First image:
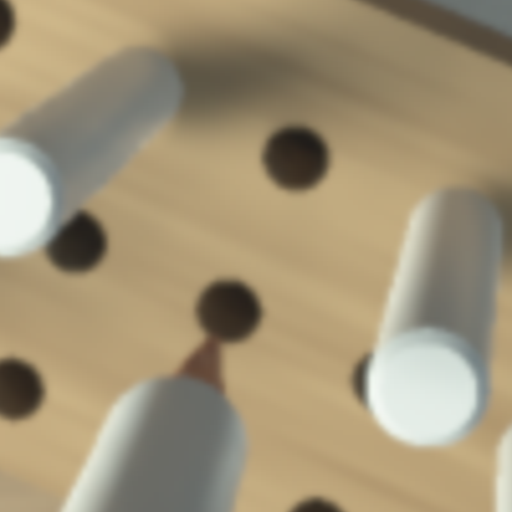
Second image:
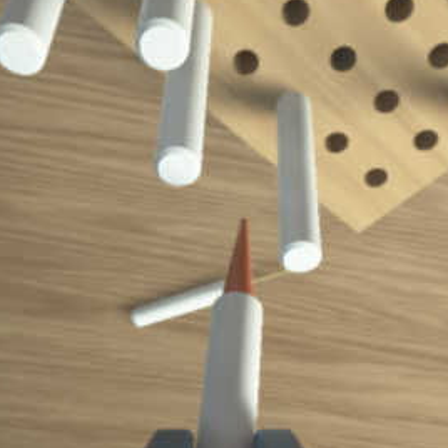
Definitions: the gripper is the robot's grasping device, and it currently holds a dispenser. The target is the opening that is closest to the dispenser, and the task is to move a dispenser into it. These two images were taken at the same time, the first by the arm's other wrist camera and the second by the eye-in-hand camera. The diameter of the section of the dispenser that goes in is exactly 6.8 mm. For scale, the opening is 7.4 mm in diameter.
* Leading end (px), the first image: [213, 343]
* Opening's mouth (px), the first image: [296, 158]
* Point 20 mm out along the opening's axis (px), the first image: [274, 193]
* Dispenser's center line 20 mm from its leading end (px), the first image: [185, 418]
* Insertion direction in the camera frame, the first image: [0.19, -0.17, 0.97]
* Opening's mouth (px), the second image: [245, 62]
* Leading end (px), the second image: [244, 220]
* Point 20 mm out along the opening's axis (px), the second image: [244, 104]
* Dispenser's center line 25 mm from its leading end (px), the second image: [237, 304]
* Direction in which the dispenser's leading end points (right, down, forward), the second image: [0.07, -0.79, 0.61]
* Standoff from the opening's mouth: 67 mm
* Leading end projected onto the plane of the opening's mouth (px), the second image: [247, 52]
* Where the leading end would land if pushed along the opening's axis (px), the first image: [301, 185]

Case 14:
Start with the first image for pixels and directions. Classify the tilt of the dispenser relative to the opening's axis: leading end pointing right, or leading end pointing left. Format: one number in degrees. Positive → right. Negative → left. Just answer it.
-3

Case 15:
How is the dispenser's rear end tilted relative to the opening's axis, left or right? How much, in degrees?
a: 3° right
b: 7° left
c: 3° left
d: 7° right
a

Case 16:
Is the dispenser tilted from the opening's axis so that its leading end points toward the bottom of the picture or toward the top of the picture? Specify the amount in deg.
0°

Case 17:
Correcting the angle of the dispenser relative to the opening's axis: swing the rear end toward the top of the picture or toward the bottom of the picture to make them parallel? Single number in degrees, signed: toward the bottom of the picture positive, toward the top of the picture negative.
0

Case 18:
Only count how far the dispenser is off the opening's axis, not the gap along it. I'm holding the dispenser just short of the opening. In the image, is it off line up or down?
down

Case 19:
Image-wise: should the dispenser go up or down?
Up

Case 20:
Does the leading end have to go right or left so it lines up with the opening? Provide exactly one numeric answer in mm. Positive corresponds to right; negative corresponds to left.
-1

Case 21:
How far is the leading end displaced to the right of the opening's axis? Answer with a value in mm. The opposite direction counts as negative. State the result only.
1

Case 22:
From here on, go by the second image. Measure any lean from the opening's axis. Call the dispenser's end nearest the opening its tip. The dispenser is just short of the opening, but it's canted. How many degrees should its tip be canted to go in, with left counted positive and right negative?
+2°

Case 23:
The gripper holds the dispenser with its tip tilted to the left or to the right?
The tip is tilted to the right.
